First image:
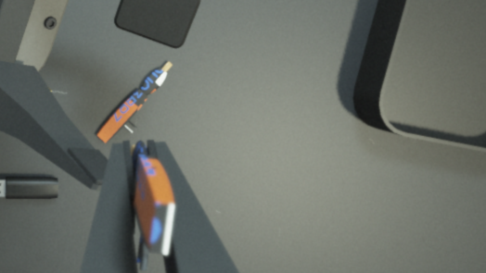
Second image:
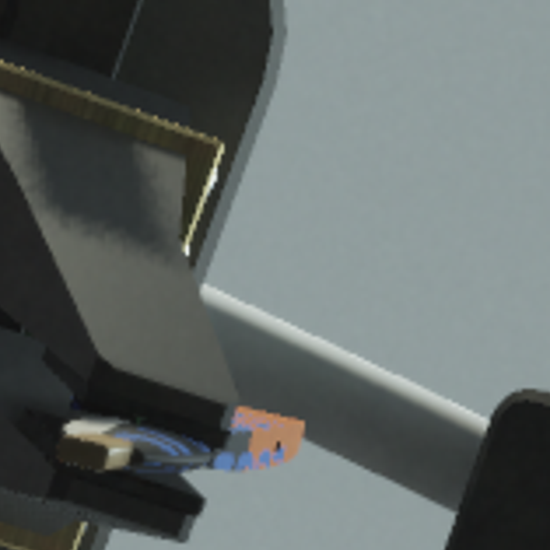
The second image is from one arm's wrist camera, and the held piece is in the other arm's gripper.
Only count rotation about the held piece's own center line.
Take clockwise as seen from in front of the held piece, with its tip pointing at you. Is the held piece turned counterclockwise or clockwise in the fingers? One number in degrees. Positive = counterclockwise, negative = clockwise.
+8
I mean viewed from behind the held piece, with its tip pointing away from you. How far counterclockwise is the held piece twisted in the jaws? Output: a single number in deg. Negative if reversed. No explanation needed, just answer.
-8
